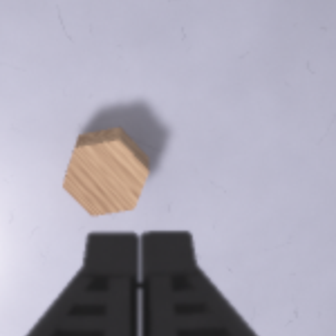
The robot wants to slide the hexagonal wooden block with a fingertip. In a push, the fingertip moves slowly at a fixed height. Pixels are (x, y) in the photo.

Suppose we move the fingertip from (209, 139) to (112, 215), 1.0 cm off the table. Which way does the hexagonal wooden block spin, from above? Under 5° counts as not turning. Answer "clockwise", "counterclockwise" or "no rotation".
clockwise

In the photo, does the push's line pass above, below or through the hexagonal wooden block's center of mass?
Below it

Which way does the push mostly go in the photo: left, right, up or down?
left
